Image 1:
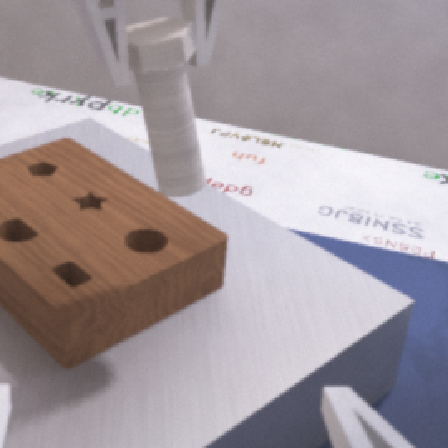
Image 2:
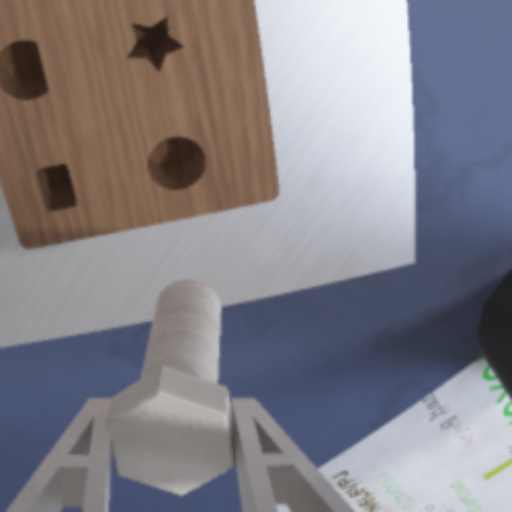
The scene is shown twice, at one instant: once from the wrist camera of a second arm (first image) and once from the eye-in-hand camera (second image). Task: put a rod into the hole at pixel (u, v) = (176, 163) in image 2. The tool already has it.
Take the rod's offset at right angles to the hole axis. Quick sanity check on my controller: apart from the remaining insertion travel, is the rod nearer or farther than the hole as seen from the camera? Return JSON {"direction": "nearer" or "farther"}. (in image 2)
{"direction": "farther"}

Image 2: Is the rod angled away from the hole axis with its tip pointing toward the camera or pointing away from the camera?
away

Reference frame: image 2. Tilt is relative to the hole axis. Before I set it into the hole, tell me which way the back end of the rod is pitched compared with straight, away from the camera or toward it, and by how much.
Toward the camera by 9°

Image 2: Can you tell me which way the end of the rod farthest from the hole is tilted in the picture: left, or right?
Left

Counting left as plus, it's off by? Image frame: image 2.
6 mm

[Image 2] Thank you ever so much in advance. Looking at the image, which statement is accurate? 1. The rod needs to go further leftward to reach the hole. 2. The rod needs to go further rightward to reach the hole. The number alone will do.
2
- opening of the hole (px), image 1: (145,240)
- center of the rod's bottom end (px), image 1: (182,185)
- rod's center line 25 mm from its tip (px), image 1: (169,119)
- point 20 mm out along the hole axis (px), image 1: (147,196)
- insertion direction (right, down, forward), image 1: [-0.03, 0.90, 0.44]
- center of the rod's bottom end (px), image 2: (188,308)
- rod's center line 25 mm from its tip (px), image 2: (181,360)
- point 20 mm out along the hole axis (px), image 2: (185,195)
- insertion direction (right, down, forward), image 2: [-0.06, -0.42, 0.90]
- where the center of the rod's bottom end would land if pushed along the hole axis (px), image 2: (173,235)
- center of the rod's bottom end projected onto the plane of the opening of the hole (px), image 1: (176,273)
